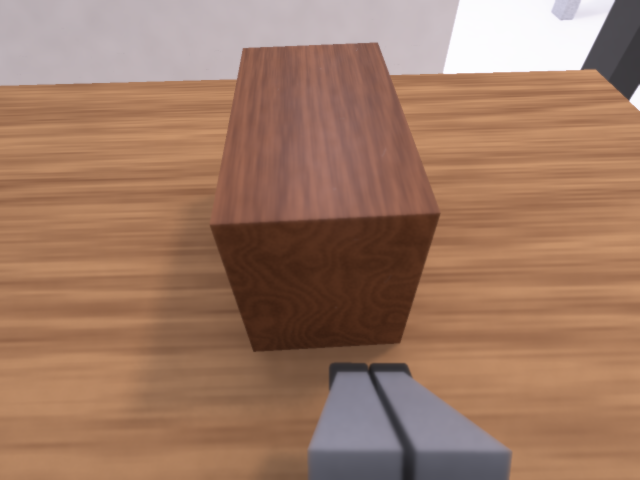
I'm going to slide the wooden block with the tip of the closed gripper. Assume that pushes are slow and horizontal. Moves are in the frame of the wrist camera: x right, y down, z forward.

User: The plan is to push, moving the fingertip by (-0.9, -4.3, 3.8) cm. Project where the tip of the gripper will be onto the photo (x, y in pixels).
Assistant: (329, 215)

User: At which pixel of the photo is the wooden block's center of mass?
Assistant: (318, 190)

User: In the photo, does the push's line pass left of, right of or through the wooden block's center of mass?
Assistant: Through it

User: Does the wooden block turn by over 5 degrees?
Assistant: No

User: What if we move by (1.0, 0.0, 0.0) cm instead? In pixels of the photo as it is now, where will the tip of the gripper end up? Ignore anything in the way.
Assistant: (406, 377)

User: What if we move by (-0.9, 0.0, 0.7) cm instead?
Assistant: (332, 368)

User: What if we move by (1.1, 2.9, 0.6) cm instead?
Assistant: (406, 475)

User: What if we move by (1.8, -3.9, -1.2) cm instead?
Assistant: (456, 222)

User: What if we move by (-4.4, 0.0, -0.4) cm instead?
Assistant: (189, 383)

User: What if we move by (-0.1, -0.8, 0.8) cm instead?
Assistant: (360, 338)
